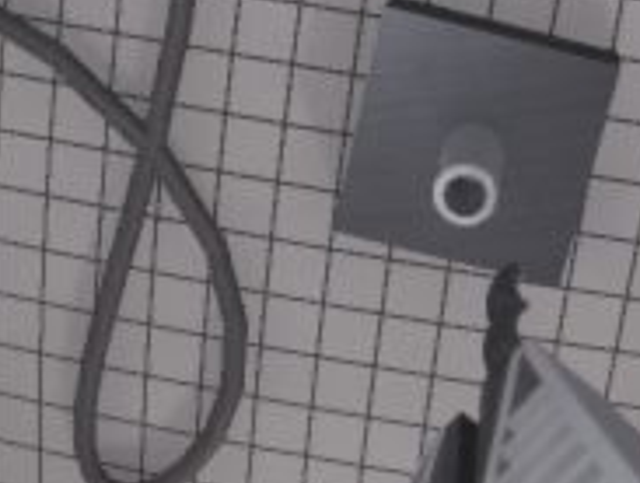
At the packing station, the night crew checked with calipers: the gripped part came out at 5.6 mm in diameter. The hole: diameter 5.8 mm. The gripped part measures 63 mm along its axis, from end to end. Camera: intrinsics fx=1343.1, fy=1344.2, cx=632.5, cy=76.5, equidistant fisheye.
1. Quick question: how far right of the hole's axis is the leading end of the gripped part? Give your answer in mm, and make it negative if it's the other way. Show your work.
Leading end at (508, 281), hole at (465, 196)
Gap along the axis ≈ 3.2 mm
Pushed straight in, it lands at (509, 272)
Its miss has a component of 52.9 px right
Scale that way ≈ 7.67 px/mm
Offset = 52.9 / 7.67 = 6.9 mm
Answer: 6.9
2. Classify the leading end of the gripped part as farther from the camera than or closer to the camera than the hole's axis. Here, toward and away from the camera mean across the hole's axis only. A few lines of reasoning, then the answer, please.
Leading end at (508, 281), hole at (465, 196)
Gap along the axis ≈ 3.2 mm
Pushed straight in, it lands at (509, 272)
Its miss has a component of 69.5 px farther from the camera
Scale that way ≈ 7.19 px/mm
Offset = 69.5 / 7.19 = 9.7 mm
Answer: farther
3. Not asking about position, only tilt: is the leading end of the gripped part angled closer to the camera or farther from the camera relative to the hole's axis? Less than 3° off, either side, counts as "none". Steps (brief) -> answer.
If it were straight, the gripped part would be seen about 22° from end-on
It's seen about 21° from end-on
Its tail end leans 22 - 21 = 1° closer to the camera, so its leading end points farther from the camera
Answer: none
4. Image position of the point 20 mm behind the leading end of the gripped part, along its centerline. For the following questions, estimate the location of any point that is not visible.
(507, 341)
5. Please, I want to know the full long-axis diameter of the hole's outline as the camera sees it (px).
45 px
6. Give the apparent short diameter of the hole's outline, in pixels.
42 px
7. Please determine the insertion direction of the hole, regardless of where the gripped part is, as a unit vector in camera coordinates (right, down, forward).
[-0.06, -0.23, 0.97]
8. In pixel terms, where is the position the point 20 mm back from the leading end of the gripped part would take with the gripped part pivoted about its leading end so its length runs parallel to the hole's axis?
(503, 345)
